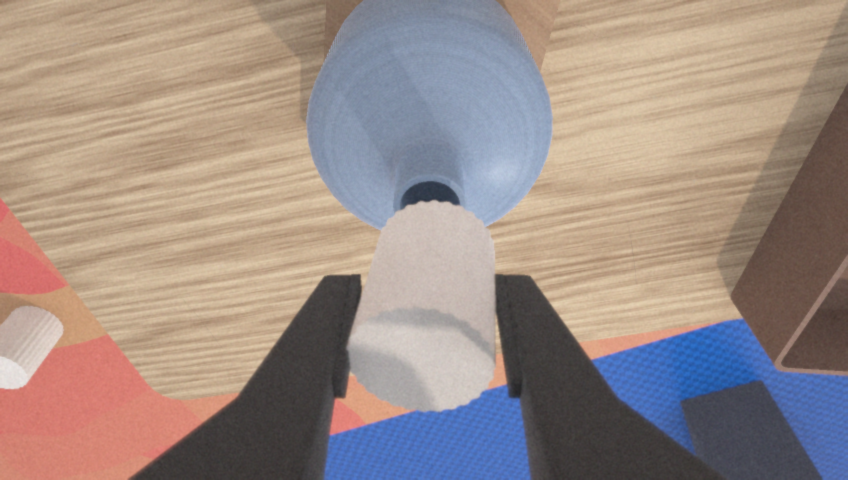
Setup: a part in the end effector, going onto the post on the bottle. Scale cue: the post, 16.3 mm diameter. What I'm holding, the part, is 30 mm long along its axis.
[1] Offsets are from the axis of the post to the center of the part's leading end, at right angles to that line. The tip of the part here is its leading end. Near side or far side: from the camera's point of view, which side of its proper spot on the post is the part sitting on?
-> Far side

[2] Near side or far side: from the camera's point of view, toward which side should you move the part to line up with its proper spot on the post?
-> Near side

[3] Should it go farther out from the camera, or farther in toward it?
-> Farther in toward the camera, 1 mm.

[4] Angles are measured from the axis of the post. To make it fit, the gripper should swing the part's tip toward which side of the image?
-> Left

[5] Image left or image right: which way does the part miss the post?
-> Image right
